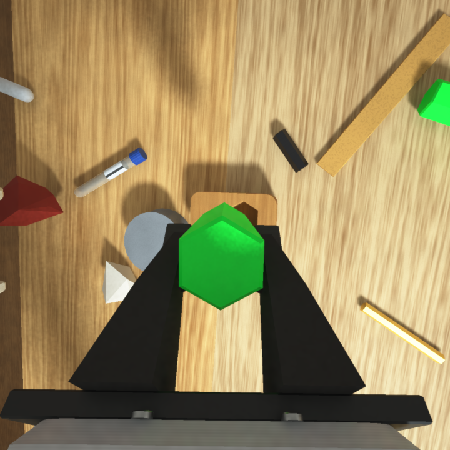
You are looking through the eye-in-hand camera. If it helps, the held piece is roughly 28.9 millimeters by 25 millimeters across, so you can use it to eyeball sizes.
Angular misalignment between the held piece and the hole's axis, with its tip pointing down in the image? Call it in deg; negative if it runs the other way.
1
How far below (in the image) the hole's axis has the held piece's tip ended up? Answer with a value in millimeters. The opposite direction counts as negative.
-3.0
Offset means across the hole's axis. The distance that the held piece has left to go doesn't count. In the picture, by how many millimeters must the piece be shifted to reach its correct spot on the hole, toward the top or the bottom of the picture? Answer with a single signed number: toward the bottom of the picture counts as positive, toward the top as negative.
+3.0 mm
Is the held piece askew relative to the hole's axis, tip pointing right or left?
left
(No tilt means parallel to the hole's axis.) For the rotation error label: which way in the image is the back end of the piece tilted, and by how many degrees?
Right, 12°
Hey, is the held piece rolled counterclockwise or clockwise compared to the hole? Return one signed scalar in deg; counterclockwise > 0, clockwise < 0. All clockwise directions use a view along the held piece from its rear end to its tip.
1
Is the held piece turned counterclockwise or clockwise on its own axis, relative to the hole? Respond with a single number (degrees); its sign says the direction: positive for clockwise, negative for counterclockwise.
-1
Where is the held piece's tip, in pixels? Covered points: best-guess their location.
x=223, y=225
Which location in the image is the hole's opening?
x=242, y=218
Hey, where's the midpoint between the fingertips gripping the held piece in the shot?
x=223, y=230
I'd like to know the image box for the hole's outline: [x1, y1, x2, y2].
[228, 202, 257, 233]
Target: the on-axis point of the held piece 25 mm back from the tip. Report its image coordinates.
x=223, y=231
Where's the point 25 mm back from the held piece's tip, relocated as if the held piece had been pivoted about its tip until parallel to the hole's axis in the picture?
x=213, y=231
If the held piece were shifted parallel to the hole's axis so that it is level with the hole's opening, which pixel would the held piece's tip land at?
x=242, y=214
